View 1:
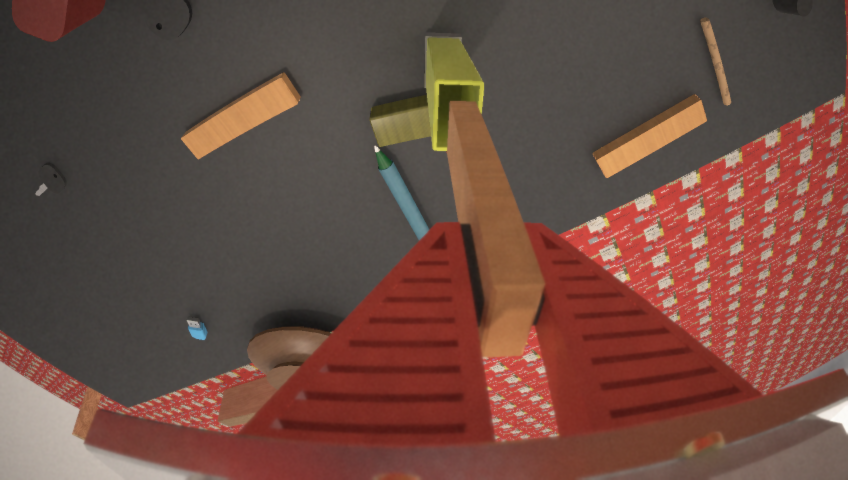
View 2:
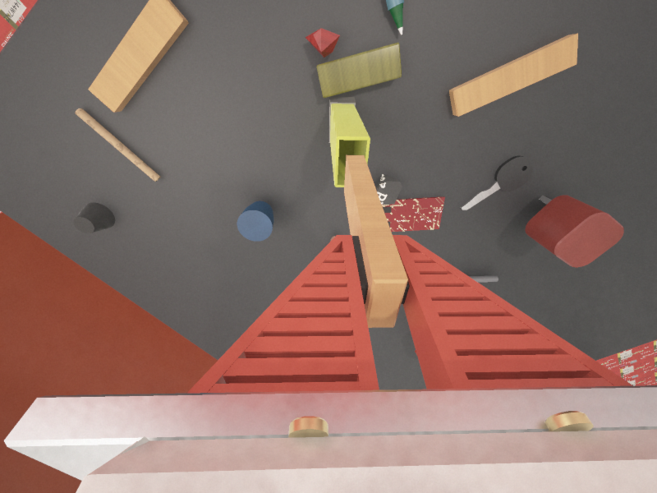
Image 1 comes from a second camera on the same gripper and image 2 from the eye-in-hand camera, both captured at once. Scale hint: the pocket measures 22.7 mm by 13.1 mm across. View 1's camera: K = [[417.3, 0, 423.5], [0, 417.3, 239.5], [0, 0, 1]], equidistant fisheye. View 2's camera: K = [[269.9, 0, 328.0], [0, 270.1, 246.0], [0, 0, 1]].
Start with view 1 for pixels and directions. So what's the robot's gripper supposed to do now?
It's lined up and straight, so slide it straight in.
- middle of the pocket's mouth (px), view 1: (457, 117)
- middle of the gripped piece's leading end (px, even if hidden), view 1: (460, 126)
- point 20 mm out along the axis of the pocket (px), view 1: (464, 142)
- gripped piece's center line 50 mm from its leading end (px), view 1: (485, 222)
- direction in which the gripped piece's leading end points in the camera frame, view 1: [-0.03, -0.62, 0.78]
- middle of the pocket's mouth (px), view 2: (351, 163)
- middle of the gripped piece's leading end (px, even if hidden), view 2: (353, 173)
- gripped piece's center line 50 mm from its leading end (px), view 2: (368, 237)
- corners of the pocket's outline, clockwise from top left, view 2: (339, 139), (367, 140), (362, 185), (337, 185)
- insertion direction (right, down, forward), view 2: [-0.03, -0.62, 0.78]
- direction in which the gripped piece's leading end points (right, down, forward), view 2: [-0.02, -0.62, 0.78]
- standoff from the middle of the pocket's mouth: 9.9 mm
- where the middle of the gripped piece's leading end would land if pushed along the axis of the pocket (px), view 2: (351, 165)
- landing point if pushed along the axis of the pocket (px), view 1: (457, 115)
